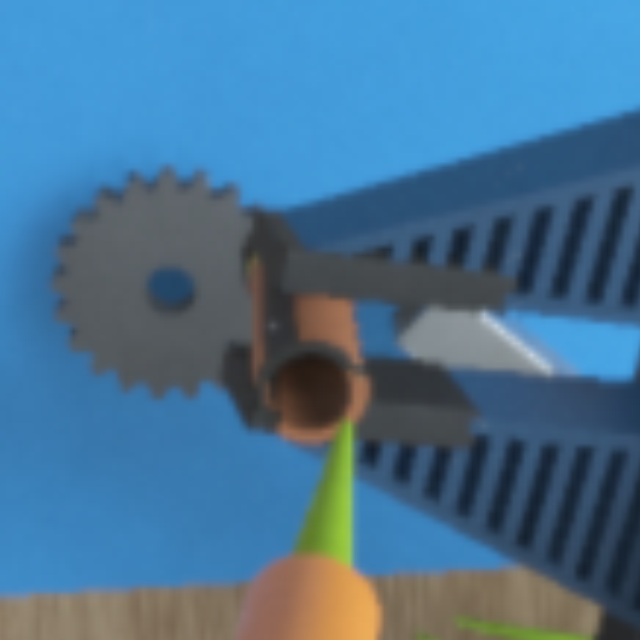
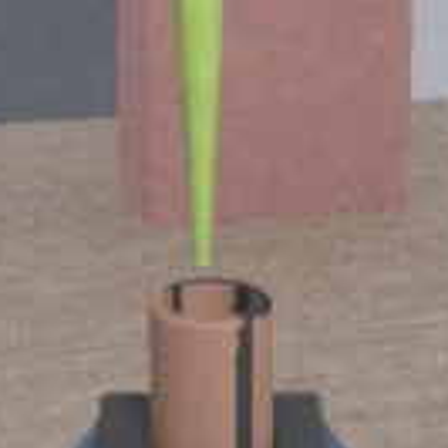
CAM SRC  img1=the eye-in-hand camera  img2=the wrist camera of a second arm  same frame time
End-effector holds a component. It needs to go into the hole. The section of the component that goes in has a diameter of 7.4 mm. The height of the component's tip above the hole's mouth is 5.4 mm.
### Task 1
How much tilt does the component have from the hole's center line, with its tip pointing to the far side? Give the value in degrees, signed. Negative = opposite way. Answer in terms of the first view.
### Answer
1
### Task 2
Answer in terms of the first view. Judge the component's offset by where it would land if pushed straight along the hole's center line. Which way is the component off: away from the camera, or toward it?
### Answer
away
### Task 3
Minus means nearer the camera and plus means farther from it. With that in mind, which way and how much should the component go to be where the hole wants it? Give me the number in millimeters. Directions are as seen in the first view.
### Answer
-2.2 mm
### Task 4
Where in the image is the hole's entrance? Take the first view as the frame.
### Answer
(310, 393)
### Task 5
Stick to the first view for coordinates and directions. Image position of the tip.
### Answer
(345, 425)
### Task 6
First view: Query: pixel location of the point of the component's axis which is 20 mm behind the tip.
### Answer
(331, 500)
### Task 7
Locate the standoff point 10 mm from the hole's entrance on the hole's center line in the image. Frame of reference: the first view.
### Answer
(313, 428)
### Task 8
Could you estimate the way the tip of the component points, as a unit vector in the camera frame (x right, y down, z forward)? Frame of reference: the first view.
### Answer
[0.14, -0.34, 0.93]
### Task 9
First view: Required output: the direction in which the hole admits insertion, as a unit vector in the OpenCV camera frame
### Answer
[0.01, -0.35, 0.93]
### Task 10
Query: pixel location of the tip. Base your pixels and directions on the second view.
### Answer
(202, 265)
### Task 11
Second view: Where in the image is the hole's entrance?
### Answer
(211, 299)
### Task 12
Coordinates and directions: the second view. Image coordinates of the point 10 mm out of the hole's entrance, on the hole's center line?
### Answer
(211, 210)
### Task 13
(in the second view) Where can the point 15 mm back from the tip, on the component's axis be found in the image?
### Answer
(199, 122)
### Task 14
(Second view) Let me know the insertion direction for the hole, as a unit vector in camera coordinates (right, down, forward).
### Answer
[0.00, 0.99, 0.11]
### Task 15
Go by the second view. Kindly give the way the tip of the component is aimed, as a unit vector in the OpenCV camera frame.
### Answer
[0.02, 1.00, -0.02]
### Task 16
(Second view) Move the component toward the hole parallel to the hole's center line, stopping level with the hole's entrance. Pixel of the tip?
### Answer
(202, 315)
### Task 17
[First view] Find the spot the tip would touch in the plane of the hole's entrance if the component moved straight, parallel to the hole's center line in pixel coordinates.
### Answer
(343, 406)
